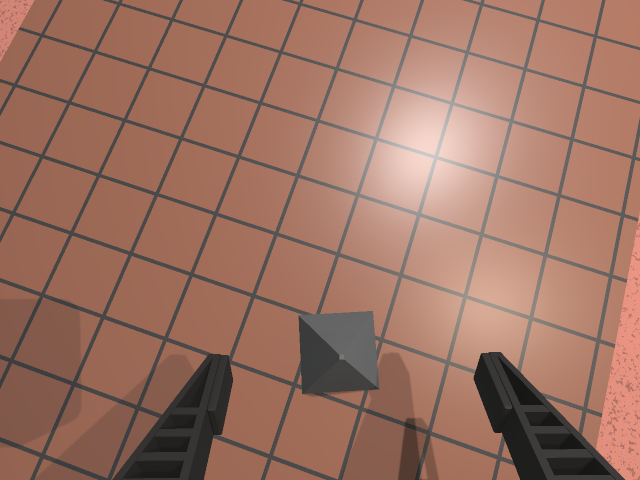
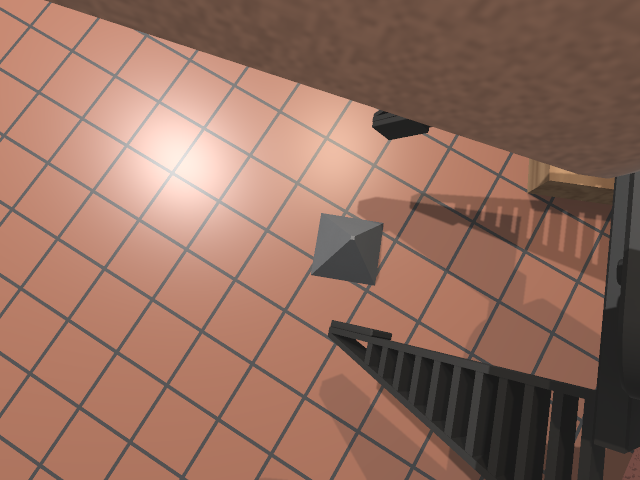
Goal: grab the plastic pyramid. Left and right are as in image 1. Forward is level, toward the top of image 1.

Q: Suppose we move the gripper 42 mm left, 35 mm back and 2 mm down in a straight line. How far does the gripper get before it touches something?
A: All the way
